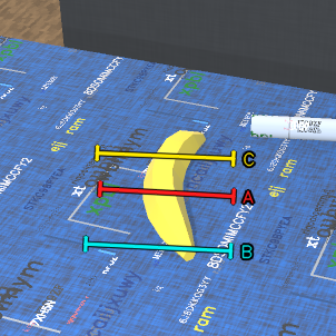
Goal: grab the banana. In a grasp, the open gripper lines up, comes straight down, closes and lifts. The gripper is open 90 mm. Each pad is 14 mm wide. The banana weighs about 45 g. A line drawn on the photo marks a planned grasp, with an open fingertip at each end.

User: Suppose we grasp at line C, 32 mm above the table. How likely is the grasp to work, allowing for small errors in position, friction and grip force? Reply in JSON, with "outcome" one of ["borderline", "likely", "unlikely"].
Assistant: {"outcome": "unlikely"}
